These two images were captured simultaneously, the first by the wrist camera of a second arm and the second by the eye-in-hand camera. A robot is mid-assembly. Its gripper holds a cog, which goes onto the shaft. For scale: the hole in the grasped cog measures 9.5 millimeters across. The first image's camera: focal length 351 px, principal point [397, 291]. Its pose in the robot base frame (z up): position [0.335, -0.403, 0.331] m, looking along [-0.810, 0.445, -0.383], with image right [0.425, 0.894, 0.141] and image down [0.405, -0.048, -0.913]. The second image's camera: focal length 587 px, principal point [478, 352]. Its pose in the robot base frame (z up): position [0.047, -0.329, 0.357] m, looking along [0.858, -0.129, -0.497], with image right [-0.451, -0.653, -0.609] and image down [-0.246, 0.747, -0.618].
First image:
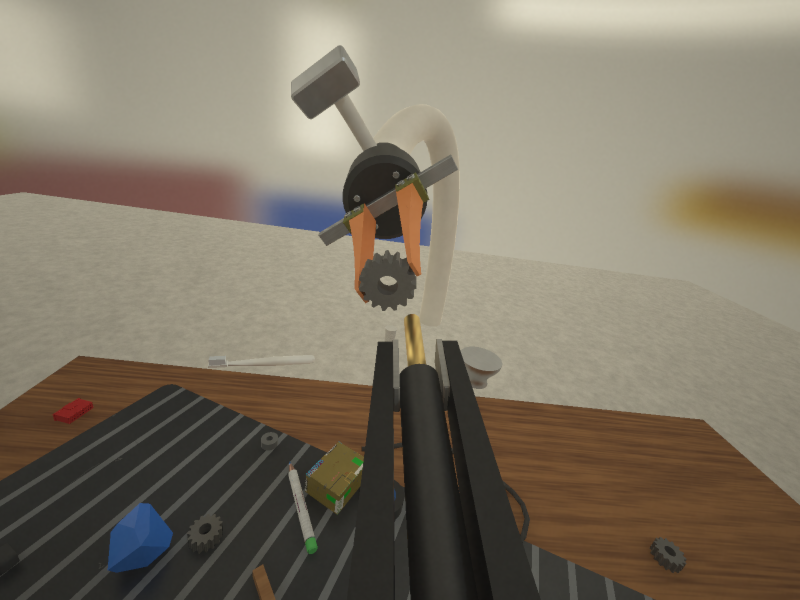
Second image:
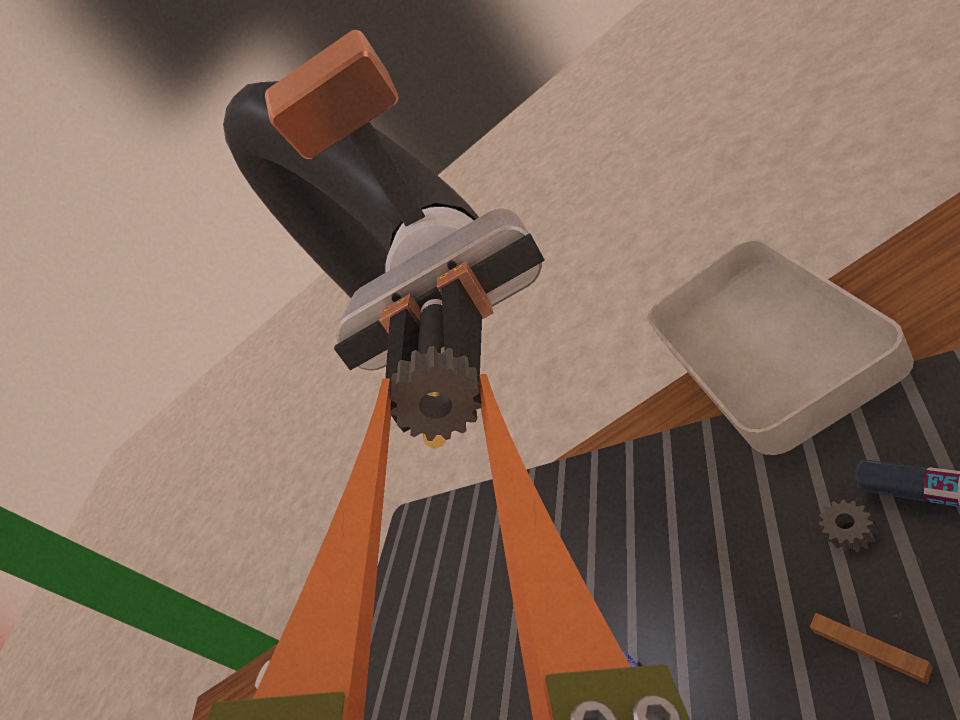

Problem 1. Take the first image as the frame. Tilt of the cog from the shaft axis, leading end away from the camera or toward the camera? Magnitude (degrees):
Toward, 8°
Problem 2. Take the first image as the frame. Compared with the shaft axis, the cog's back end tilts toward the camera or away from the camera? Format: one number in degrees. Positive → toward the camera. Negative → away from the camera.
-8
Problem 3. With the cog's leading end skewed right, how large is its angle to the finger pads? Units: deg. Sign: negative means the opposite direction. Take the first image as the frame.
-1
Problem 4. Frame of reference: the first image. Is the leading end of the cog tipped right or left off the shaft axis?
Left
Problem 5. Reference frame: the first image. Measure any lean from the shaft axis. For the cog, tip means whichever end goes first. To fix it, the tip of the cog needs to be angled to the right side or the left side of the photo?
It needs to be angled to the right side.
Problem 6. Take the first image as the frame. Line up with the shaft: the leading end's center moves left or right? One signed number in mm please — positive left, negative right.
-10
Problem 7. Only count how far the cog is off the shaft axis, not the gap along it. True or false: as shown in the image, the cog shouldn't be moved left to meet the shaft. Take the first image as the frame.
True
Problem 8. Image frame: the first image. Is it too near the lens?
Yes
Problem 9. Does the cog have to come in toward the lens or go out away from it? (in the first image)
out
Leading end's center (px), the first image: [387, 285]
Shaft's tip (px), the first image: [411, 320]
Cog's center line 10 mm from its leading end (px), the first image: [388, 277]
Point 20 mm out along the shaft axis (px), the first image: [409, 296]
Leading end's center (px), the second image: [435, 383]
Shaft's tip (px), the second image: [435, 437]
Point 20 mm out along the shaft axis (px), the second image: [434, 473]
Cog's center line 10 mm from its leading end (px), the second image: [435, 403]
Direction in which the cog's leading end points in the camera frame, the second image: [-0.07, -0.53, 0.85]
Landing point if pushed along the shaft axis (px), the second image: [435, 378]
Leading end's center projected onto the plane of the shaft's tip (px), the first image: [387, 289]
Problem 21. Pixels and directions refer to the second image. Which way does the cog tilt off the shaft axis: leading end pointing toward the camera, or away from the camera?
Toward
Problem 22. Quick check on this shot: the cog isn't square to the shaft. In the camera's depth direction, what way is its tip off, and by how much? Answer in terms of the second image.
Toward the camera, 9°
